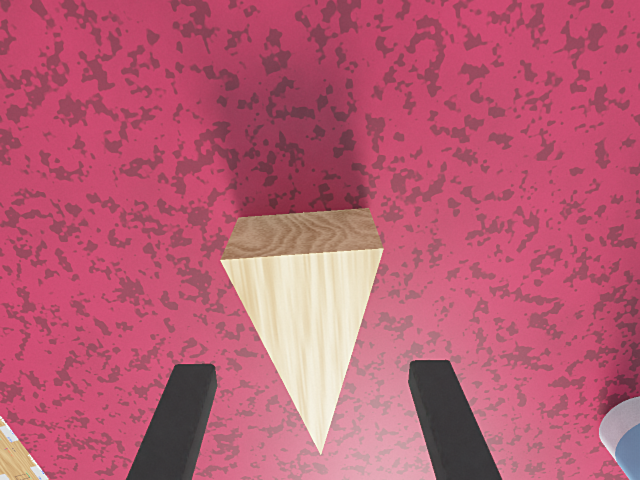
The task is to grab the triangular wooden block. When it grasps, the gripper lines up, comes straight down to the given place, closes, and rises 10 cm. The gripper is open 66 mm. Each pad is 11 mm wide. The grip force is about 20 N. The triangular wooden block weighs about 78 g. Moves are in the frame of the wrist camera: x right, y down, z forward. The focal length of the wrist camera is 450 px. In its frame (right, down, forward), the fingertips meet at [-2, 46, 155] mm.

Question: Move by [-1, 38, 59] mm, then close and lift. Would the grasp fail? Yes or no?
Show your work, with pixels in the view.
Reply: Open fingertips: [244, 416] and [382, 414]
Their height above the table: 27 mm
Way in: clear.
The fingers overlap it by 17 mm from their tips.
Width at the pads: 5 mm
Once gripped, the pads press on it about 15° from head-on.
Weight: about 78 g
Center of mass: [309, 301], 60 mm horizontally from the middle of where it's gripped
The pads can hold that.
Answer: No
